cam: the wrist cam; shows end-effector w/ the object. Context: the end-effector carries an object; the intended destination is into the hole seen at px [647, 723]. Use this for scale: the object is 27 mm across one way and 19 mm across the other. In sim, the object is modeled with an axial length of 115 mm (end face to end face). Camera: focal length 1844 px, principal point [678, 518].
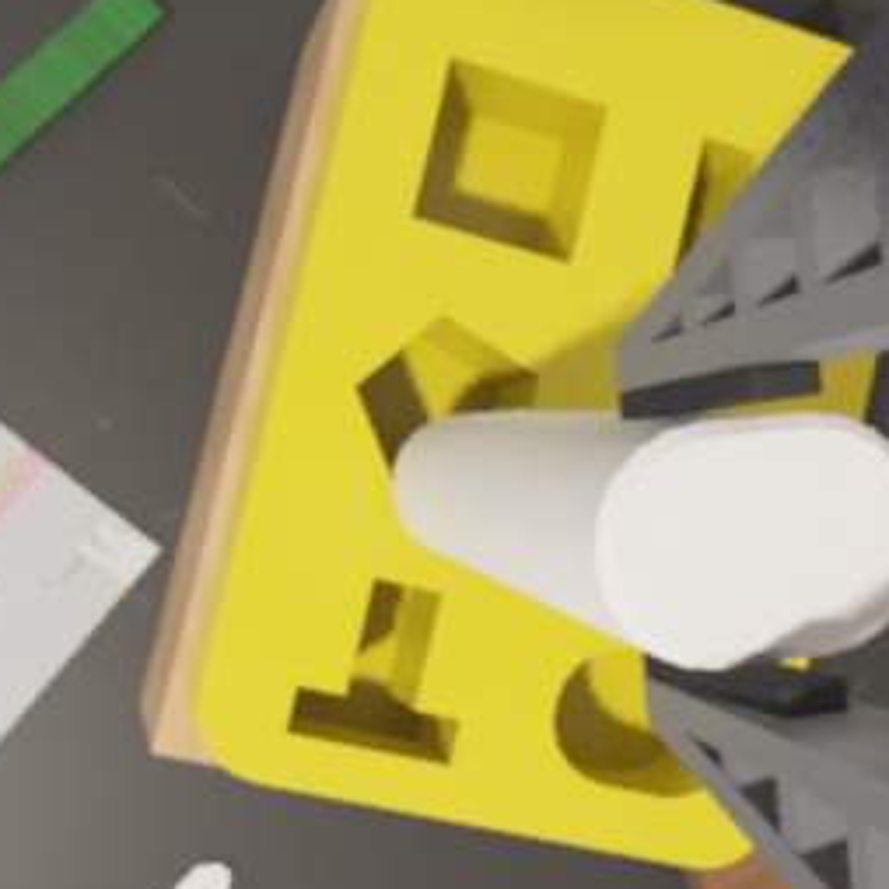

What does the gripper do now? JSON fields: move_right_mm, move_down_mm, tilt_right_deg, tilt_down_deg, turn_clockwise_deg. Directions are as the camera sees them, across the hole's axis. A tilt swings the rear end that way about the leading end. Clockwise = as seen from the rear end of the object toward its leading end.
{"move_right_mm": 22.8, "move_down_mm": 33.9, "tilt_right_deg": 1, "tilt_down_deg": -3, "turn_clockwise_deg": 19}
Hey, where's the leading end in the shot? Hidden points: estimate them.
[490, 482]
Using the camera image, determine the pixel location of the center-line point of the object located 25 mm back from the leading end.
[528, 490]
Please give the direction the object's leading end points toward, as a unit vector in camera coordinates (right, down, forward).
[-0.28, -0.06, 0.96]
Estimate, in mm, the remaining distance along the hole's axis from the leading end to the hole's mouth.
2 mm
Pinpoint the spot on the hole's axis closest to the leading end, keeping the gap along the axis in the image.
[650, 725]
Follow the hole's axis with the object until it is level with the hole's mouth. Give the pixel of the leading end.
[487, 482]
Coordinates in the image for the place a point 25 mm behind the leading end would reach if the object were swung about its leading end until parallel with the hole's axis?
[532, 480]
